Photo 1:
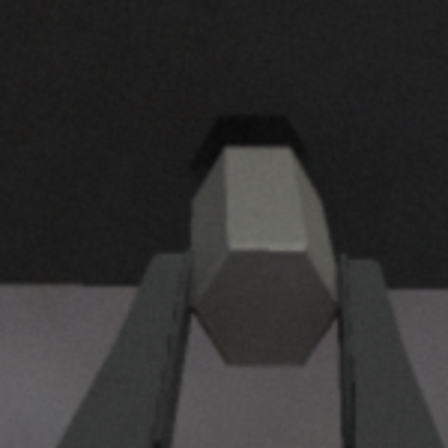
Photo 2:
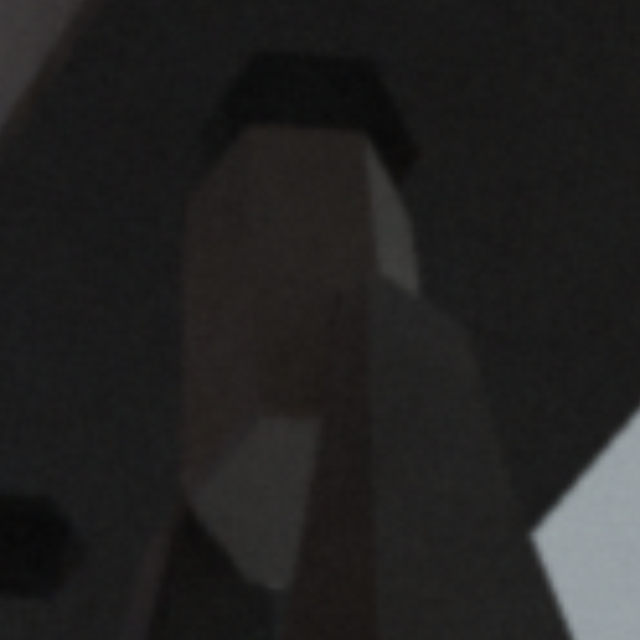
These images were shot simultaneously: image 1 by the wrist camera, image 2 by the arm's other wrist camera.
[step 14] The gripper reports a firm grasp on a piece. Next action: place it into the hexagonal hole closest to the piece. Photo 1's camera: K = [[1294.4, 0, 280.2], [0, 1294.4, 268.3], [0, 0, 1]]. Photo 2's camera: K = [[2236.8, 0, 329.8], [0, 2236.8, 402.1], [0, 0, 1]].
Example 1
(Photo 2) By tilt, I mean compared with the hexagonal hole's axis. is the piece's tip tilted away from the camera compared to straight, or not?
no
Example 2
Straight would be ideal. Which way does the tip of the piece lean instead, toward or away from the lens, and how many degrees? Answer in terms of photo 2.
Toward the lens, 7°
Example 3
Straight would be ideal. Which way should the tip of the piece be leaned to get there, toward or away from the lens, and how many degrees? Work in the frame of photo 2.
Away from the lens, 7°
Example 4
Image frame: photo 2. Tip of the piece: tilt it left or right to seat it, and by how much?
Right by 4°
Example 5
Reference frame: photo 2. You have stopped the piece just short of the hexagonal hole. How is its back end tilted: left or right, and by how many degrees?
Right, 4°
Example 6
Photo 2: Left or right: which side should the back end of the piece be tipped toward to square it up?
Left
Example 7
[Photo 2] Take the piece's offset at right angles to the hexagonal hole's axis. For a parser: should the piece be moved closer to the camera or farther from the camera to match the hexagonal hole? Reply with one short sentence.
It should be moved closer to the camera.
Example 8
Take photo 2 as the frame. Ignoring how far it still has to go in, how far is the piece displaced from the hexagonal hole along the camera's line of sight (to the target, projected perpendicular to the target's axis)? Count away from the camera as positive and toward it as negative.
+0.7 mm
